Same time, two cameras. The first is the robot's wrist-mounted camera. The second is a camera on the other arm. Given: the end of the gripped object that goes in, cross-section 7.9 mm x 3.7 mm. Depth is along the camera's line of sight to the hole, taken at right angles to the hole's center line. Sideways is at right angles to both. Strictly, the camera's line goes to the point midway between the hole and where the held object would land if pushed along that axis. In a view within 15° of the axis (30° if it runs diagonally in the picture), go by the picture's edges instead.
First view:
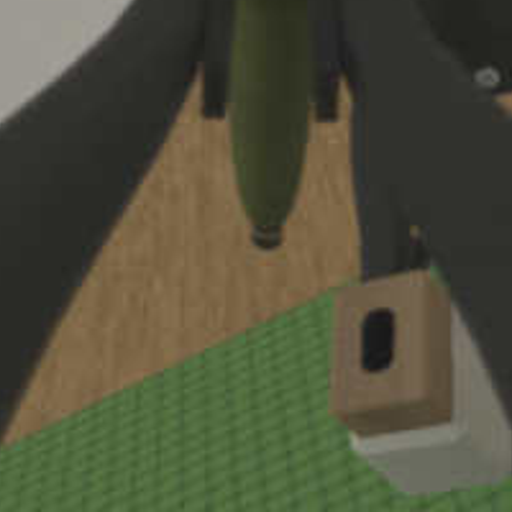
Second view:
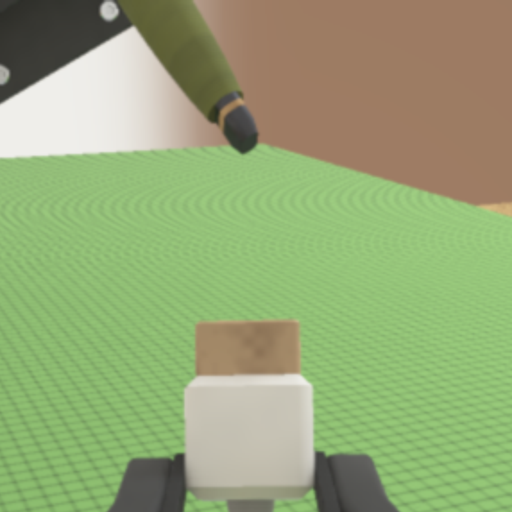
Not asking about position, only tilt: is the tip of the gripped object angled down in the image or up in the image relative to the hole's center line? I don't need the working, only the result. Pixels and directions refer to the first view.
Down
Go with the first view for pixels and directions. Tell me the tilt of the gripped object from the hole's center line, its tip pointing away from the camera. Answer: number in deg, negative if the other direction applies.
+23
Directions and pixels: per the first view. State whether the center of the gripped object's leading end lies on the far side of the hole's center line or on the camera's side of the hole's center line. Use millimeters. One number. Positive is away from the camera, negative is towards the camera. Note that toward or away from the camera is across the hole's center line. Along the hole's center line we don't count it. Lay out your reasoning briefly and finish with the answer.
The first view: tip at (267, 228), hole at (377, 339)
The second view: tip at (249, 143), hole at (248, 332)
Let g be the gap along the axis, d the offset away from the first view's camera, and s the offset downward in the first view
s ≈ -0.3 mm
In the first view it looks 18.2 mm out along the axis: 0.63 g + 0.78 d = 18.2
In the second view it looks 27.2 mm out along the axis: 0.98 g + 0.14 d - 0.12 s = 27.2
Solving: g = 27.6 mm, d = 1.1 mm
Answer: +1.1
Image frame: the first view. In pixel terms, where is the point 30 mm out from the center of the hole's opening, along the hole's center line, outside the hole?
(260, 225)
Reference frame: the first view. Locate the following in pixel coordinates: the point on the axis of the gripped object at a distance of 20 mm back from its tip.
(269, 132)
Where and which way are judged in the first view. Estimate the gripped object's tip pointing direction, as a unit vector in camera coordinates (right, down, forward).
[0.01, 0.70, 0.71]
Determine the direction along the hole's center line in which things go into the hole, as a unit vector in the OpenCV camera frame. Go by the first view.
[0.53, 0.63, 0.56]
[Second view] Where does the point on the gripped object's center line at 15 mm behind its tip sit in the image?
(194, 60)
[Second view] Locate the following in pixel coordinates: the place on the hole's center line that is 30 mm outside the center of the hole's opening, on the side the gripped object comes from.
(245, 130)
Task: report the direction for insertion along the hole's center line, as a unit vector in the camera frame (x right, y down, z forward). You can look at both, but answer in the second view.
[0.01, 1.00, -0.09]
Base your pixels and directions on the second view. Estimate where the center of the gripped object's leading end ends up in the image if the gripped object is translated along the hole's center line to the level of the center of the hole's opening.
(252, 330)
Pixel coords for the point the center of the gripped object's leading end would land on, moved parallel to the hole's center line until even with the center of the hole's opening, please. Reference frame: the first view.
(373, 332)
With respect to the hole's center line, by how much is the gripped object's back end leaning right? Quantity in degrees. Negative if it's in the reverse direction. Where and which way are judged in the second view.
-32
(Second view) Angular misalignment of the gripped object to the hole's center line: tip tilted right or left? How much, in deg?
Right, 32 degrees
